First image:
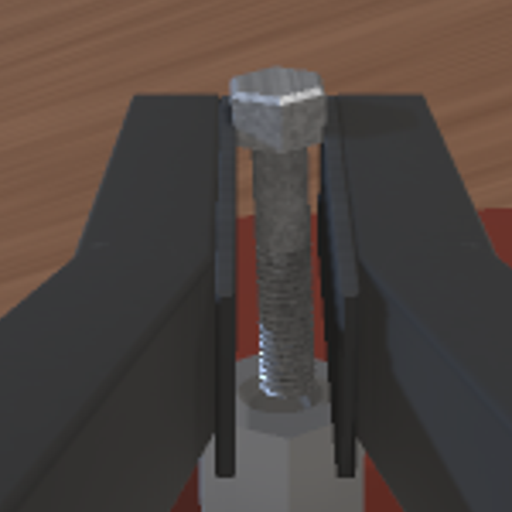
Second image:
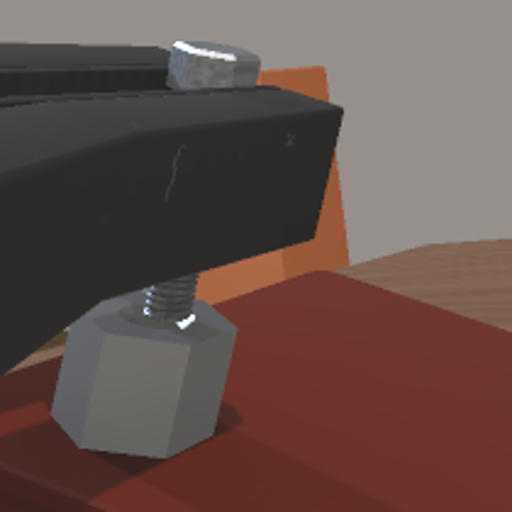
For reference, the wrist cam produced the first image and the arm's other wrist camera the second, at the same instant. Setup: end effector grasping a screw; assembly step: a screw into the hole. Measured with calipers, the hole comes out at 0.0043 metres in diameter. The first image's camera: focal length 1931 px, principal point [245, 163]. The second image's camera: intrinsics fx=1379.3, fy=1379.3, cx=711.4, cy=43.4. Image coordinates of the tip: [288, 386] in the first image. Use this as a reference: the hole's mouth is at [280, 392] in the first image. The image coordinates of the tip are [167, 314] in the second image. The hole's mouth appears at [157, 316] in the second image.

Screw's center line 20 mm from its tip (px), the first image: [278, 127]
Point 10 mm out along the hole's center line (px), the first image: [281, 266]
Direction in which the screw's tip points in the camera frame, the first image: [0.04, 0.93, 0.37]
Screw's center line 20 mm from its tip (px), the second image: [210, 86]
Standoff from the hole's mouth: 0.2 mm
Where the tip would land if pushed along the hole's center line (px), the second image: [166, 317]
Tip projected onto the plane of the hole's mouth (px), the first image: [288, 389]
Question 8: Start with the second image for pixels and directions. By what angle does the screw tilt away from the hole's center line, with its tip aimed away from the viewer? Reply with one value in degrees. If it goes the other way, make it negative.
-2
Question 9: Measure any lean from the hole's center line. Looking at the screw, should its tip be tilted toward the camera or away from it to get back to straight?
away
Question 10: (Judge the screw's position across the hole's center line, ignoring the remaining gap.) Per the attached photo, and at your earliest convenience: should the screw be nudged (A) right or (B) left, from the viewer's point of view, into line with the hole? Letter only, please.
B
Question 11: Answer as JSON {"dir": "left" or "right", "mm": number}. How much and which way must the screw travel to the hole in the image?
{"dir": "left", "mm": 0.7}
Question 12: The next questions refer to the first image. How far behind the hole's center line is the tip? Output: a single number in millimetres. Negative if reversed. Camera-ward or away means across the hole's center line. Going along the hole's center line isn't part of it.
0.4
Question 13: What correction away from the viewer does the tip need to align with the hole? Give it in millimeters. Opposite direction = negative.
-0.4
